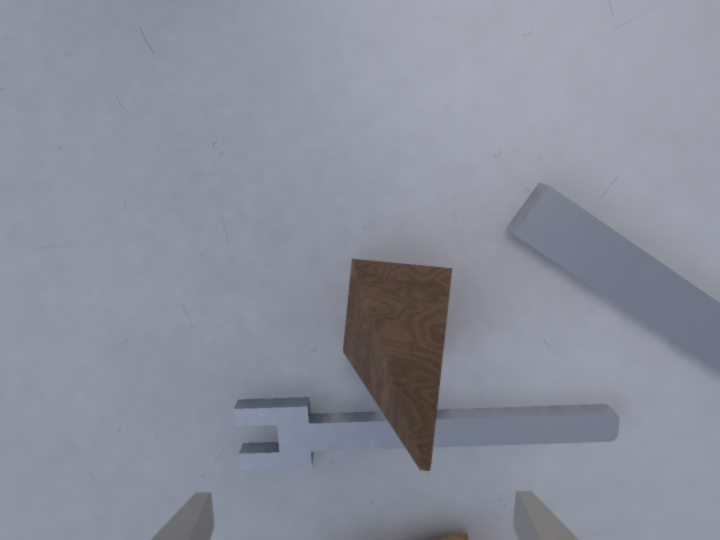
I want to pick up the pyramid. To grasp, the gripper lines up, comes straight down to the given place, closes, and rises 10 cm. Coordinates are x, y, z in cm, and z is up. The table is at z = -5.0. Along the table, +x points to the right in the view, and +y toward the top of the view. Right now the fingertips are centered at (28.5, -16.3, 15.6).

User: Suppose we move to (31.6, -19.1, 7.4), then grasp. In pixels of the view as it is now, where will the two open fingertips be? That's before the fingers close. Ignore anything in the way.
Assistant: (361, 417) and (529, 416)

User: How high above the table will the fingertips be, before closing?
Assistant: 12.4 cm

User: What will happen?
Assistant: It's held firmly, and lifts cleanly.

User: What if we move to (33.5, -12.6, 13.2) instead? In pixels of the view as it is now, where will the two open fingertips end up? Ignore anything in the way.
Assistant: (442, 306) and (712, 305)
